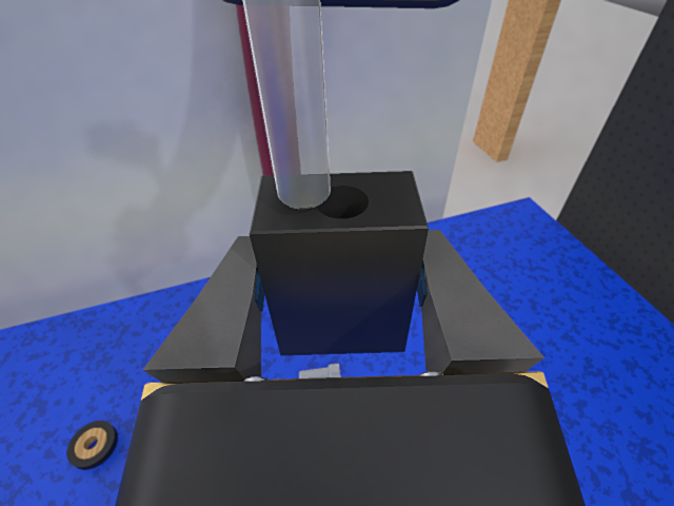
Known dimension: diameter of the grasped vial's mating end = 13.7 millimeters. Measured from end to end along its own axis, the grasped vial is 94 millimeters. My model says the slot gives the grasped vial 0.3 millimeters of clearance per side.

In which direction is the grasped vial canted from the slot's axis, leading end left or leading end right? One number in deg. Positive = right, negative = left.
0

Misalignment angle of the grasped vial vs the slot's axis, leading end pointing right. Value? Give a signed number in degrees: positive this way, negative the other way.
0

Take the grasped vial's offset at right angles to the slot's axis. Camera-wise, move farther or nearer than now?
Farther

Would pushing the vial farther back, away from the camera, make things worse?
No

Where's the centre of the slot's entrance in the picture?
(342, 201)

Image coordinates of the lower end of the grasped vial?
(304, 193)

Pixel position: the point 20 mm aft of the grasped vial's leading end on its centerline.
(296, 121)

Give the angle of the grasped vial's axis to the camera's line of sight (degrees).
53

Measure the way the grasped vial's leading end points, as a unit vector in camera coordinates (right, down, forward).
[0.03, 0.69, 0.72]

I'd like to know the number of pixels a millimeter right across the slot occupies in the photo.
3.7

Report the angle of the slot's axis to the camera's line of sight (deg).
52

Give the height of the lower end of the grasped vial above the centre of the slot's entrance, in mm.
4.0

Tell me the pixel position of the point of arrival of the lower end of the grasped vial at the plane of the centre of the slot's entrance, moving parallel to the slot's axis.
(305, 206)
